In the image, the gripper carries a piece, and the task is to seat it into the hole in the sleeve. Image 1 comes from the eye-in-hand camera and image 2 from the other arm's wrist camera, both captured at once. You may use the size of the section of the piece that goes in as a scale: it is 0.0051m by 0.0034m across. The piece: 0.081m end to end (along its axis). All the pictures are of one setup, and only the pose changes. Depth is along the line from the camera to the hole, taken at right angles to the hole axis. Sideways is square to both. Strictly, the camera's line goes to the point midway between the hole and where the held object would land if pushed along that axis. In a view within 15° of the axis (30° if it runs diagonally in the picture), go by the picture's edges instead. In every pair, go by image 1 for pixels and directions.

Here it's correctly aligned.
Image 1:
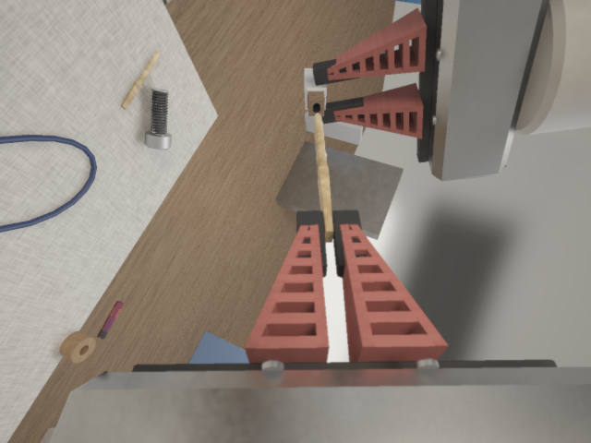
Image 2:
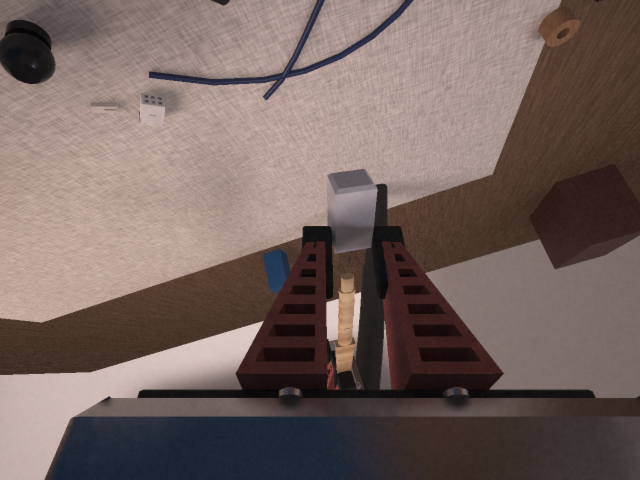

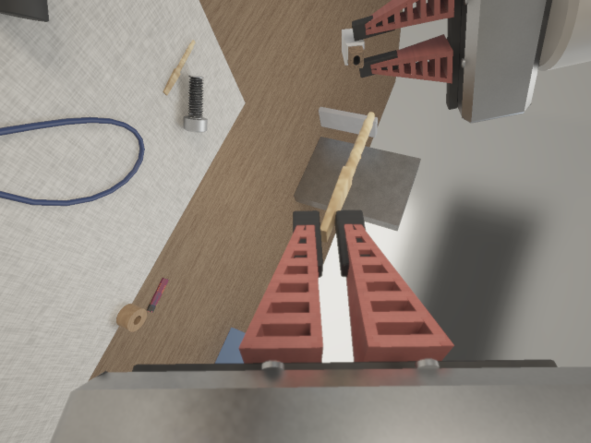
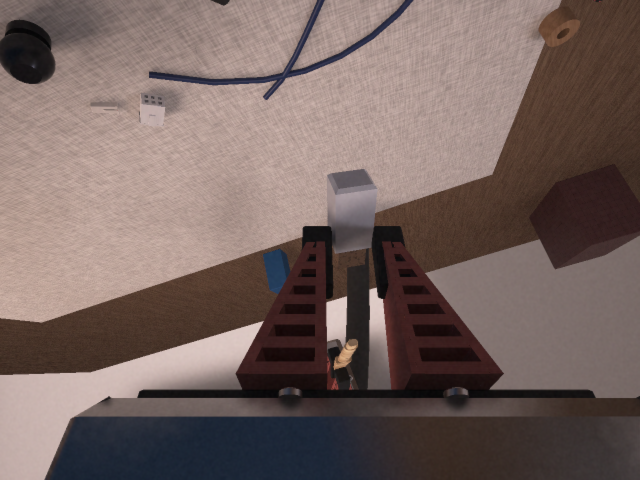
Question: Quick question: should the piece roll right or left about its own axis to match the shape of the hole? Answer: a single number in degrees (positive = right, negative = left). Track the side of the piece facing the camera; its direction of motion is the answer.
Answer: +1
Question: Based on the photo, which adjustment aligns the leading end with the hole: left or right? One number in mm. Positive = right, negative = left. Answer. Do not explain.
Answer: +1
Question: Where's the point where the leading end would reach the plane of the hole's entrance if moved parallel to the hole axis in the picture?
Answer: (356, 67)

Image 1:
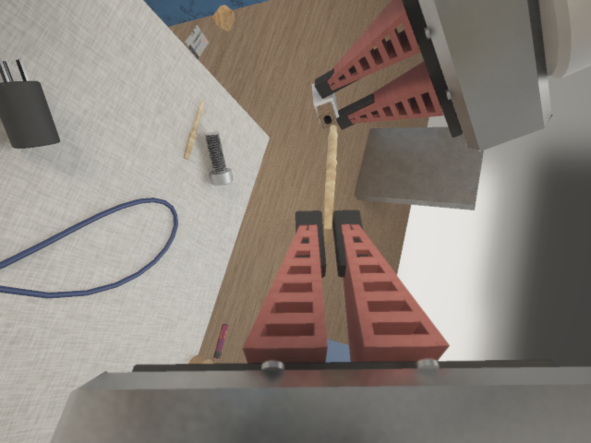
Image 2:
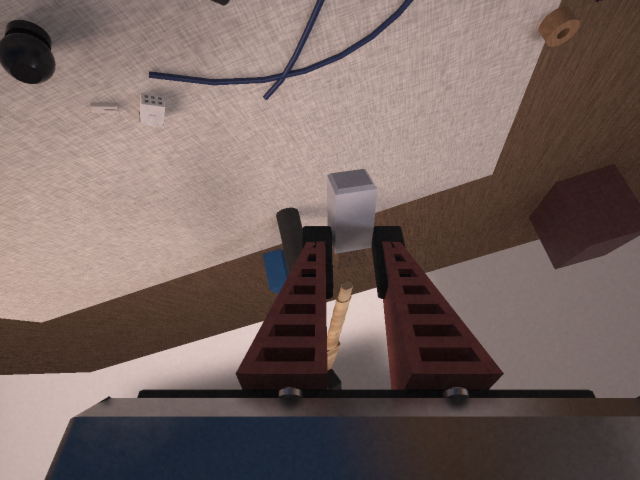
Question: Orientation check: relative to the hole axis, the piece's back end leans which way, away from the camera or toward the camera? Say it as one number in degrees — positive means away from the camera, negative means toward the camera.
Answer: -6
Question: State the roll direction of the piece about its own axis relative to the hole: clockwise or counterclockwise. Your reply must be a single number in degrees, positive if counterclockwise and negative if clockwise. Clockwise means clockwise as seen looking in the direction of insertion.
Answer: -20
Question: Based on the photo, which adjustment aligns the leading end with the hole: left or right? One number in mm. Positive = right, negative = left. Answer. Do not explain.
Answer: -2
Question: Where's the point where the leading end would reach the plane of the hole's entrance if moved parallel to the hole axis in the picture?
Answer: (331, 117)

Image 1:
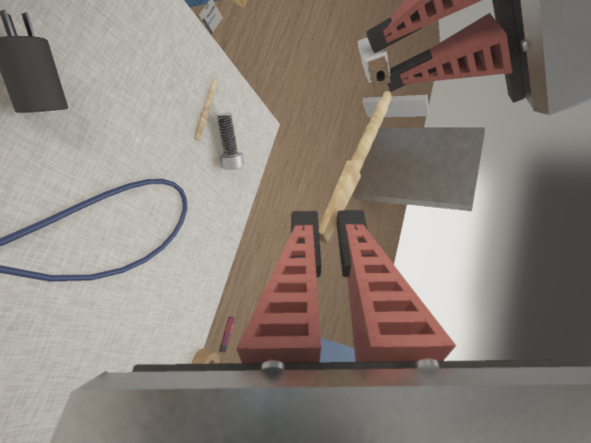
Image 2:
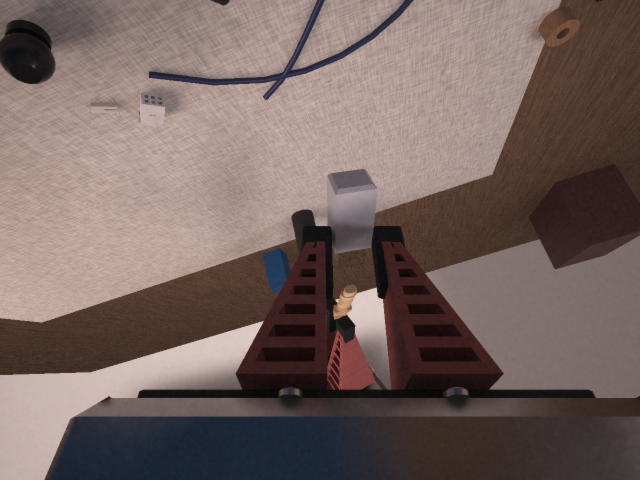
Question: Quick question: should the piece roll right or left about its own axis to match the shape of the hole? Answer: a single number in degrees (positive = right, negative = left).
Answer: +1
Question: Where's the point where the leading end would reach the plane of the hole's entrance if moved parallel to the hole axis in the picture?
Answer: (381, 78)

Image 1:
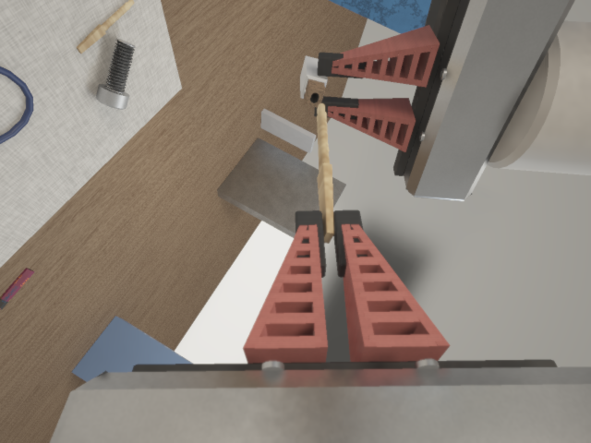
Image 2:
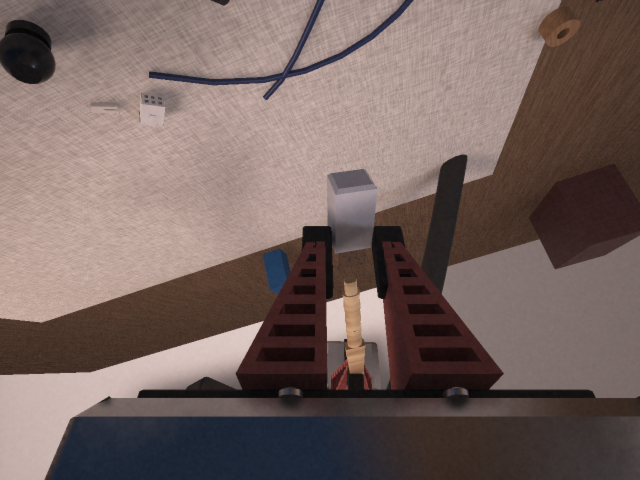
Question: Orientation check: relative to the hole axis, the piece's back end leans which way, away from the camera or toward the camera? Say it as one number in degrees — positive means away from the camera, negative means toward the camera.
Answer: +4
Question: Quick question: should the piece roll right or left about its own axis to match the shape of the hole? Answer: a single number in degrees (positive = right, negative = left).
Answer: +1
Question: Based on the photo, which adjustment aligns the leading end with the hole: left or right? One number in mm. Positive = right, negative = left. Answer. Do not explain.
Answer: -3
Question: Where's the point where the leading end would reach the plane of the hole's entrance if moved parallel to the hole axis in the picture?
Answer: (320, 99)
